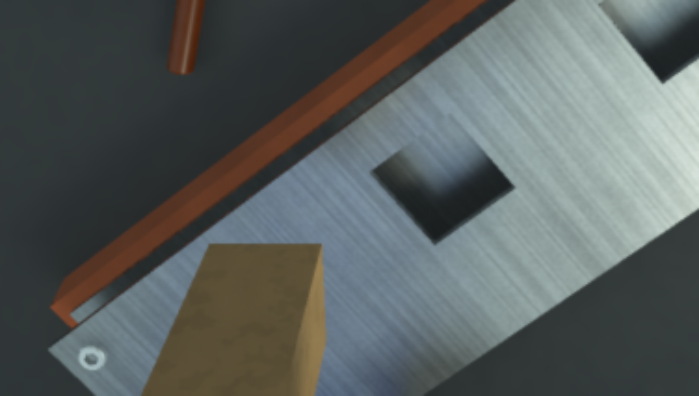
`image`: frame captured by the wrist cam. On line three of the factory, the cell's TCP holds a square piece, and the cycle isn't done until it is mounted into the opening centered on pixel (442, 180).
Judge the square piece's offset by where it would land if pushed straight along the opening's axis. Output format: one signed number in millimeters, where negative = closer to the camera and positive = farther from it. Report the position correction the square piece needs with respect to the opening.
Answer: -5.0

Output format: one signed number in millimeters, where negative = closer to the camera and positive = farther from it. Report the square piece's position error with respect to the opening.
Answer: 5.0

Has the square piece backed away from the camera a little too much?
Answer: Yes

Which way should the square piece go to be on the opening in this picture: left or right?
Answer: right
